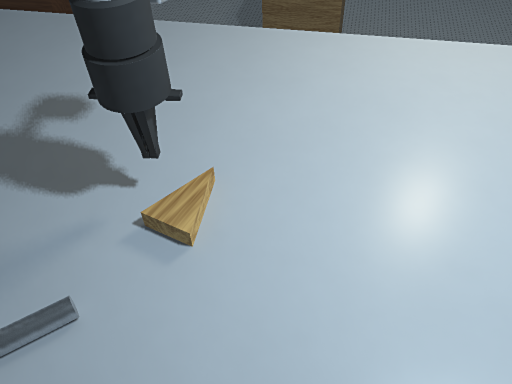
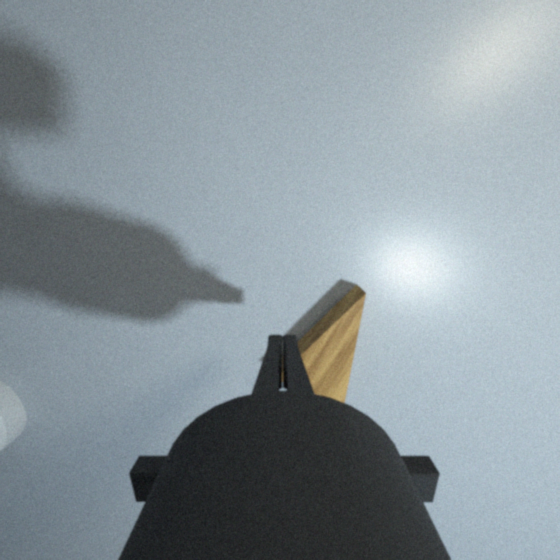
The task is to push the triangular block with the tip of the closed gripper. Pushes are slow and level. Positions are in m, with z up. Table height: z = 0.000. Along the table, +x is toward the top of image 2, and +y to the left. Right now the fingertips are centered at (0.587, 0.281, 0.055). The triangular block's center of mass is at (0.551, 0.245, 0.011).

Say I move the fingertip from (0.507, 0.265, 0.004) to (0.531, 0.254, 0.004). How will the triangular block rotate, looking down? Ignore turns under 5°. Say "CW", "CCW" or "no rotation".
no rotation
